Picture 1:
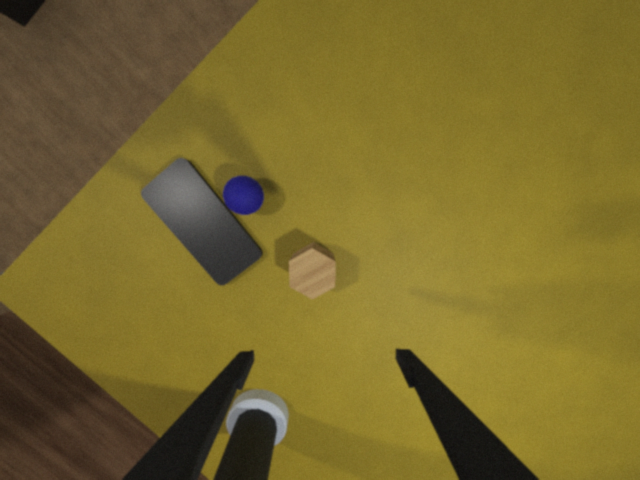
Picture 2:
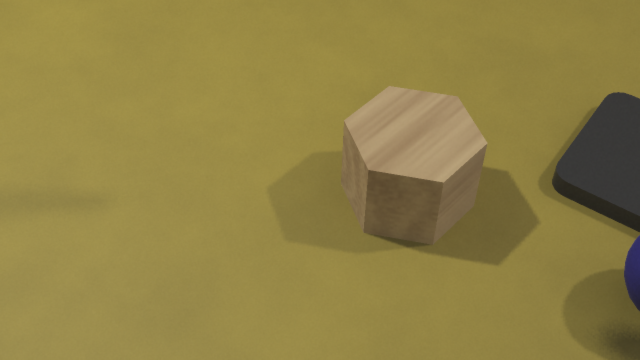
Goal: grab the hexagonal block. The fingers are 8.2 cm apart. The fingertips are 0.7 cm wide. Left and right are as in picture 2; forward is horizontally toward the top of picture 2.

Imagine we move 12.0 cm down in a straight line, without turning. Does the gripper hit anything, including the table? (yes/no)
no
